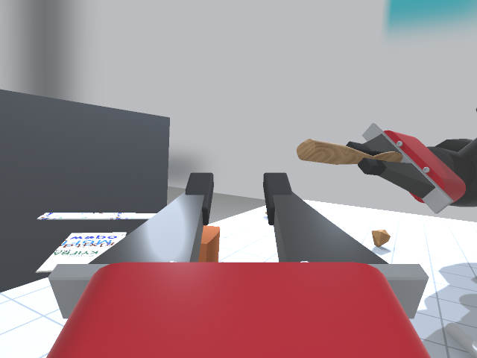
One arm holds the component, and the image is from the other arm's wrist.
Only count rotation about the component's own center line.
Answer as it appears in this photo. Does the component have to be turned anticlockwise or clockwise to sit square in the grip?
Anticlockwise
